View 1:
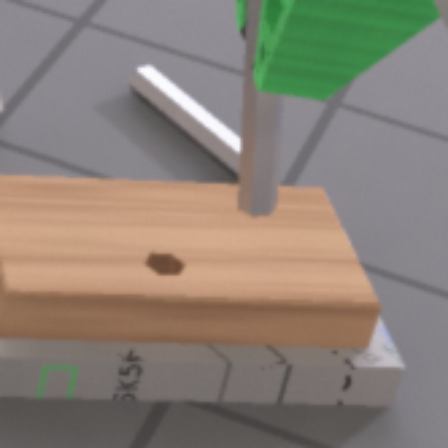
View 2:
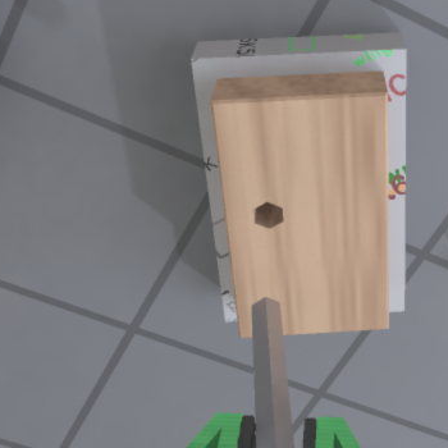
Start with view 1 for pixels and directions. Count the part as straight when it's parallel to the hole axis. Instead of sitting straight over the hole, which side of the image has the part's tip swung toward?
Right
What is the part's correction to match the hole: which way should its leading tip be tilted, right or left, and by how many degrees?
Left, 10 degrees
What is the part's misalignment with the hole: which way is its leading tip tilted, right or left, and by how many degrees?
Right, 10 degrees
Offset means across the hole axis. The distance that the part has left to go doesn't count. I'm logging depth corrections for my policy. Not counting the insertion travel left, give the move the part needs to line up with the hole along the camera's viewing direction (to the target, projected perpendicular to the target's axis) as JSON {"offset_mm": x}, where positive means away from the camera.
{"offset_mm": -3.7}
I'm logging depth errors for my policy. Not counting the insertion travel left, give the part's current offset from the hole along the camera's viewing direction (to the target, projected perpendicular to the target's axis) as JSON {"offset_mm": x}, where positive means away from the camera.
{"offset_mm": 3.7}
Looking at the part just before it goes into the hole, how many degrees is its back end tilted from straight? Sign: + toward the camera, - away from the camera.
-4°
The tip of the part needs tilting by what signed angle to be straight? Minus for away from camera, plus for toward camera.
-4°
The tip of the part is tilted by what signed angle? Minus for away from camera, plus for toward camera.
+4°
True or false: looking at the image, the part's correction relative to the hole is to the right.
False
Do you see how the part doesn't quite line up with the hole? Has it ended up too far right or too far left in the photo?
It's ended up too far right.
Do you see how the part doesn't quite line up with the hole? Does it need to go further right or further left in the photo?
It needs to go further left.
